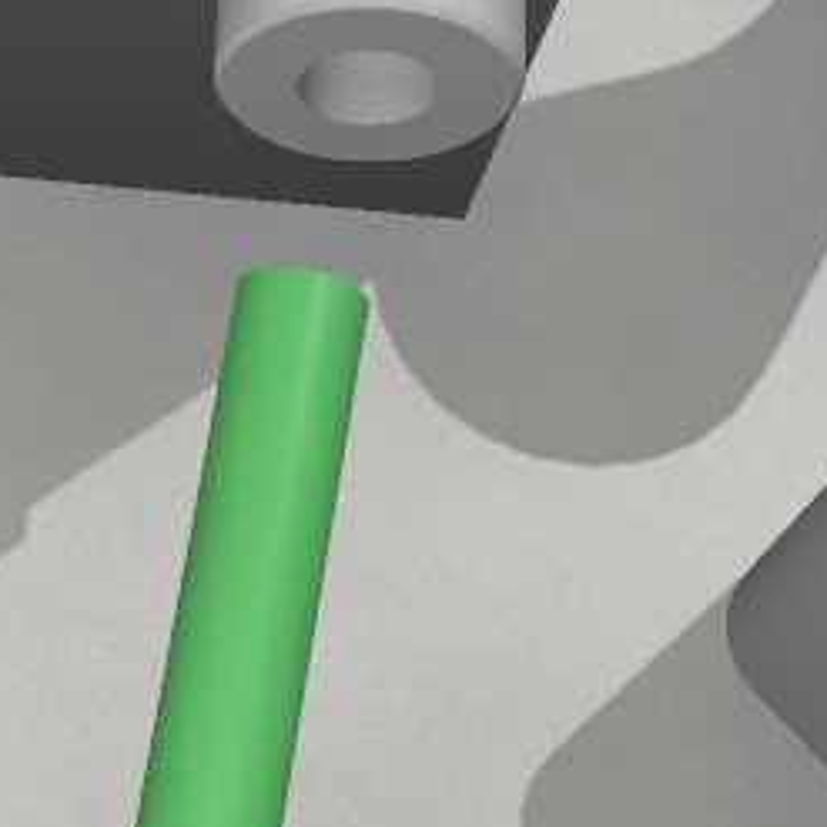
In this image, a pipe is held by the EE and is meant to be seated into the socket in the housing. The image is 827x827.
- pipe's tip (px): x=303, y=294
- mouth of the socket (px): x=367, y=88
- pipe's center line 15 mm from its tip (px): x=251, y=586
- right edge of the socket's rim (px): x=439, y=90
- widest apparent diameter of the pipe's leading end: 134 px
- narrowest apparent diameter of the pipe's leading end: 49 px
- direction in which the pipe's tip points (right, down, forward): [0.21, -0.92, 0.34]
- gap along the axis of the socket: 8.5 mm
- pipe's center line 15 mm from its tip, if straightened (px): x=291, y=583
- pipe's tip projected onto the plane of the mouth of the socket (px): x=309, y=145
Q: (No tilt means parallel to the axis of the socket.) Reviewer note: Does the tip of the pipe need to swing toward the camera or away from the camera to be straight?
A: The tip needs to swing 5° away from the camera.
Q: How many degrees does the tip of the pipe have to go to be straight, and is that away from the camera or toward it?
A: 5°, away from the camera
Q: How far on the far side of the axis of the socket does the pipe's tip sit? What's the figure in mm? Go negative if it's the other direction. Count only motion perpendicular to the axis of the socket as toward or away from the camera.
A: 5.6
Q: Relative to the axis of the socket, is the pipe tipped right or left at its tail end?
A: left
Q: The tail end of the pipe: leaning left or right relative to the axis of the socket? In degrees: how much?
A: 7° left
